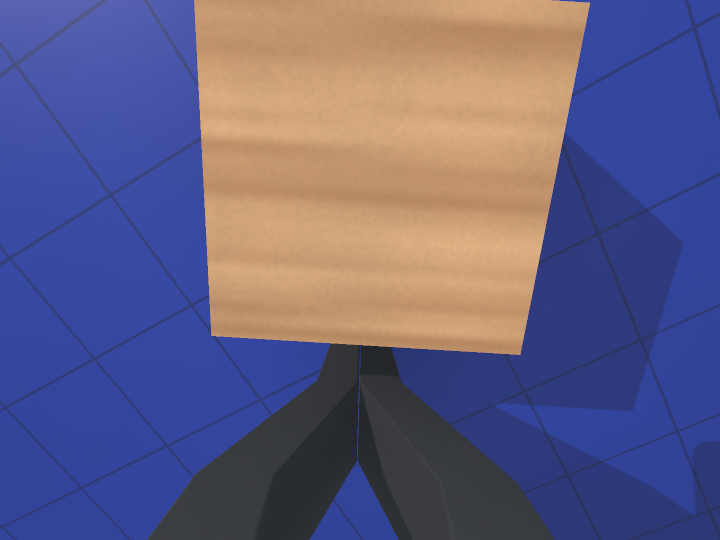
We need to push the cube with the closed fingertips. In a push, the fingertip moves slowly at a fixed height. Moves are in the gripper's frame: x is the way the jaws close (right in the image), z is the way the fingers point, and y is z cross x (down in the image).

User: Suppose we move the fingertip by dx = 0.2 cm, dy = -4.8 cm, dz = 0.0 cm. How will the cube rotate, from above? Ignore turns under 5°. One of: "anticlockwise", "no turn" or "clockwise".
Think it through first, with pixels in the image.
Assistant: The push goes from (359, 371) to (371, 187).
In the image, it goes mostly up.
The center of mass is at (374, 172). Projected to the push's height, it's at (373, 165).
The push's line passes through the center of mass.
Pushing up, through the center of mass, slides it with almost no turn.
Answer: no turn

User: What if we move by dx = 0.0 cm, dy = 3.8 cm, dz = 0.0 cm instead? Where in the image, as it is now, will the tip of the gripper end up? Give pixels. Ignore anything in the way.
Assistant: (356, 483)
